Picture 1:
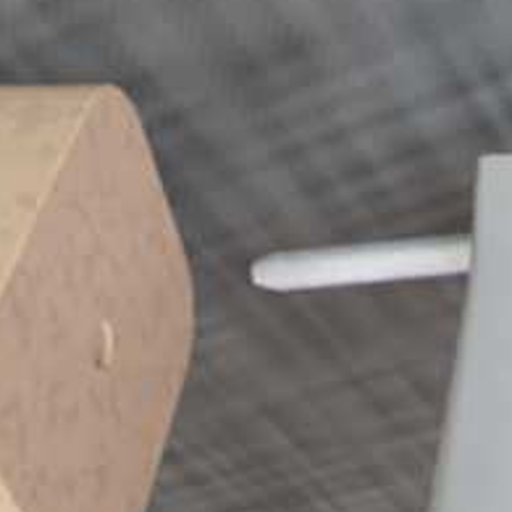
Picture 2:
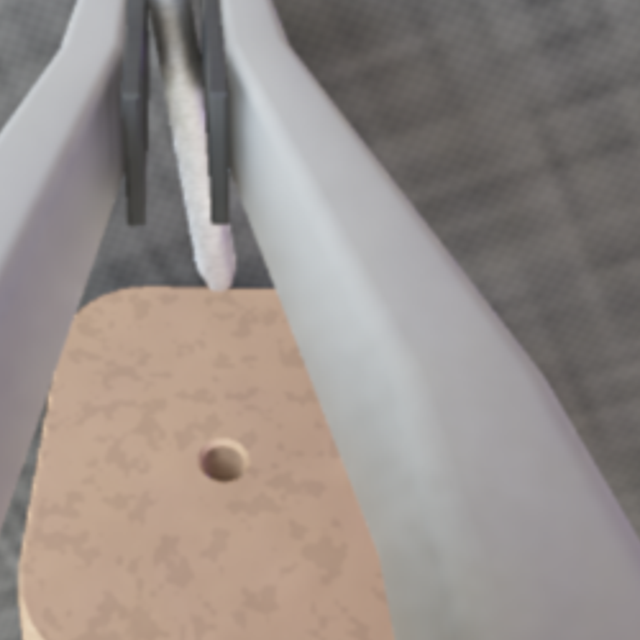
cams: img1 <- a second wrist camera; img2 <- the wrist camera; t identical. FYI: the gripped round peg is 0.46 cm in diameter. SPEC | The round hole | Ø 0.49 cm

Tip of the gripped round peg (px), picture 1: (256, 273)
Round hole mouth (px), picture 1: (102, 344)
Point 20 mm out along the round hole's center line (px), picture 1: (273, 344)
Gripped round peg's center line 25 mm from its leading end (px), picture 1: (458, 253)
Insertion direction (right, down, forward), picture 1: [-1.00, 0.00, 0.05]
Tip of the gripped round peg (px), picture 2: (220, 282)
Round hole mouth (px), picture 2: (223, 460)
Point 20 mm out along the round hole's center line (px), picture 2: (222, 325)
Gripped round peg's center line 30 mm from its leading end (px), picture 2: (181, 68)
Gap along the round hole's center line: 16.1 mm
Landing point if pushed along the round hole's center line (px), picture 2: (221, 384)
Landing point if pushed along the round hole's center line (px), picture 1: (127, 274)
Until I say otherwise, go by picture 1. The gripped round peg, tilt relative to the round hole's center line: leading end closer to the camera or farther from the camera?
Farther
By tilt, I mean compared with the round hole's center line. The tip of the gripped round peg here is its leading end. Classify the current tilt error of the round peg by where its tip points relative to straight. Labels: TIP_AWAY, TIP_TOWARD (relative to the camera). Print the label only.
TIP_AWAY
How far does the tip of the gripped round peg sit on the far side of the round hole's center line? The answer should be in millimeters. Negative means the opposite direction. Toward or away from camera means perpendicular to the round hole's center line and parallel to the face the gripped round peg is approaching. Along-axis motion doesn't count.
7.4
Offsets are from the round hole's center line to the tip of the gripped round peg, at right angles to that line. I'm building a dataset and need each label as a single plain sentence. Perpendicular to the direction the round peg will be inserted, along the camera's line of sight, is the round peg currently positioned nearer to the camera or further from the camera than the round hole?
It is positioned further from the camera.
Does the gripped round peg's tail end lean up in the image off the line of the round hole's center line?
Yes
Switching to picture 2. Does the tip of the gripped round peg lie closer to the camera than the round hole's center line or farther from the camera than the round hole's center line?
Farther
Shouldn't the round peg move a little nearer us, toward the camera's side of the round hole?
Yes
